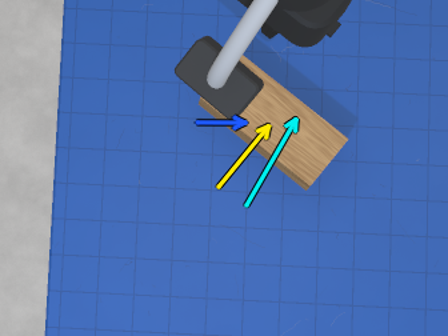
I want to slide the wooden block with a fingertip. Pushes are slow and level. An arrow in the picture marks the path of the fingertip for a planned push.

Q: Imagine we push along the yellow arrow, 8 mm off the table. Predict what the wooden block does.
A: It slides along with almost no turn.
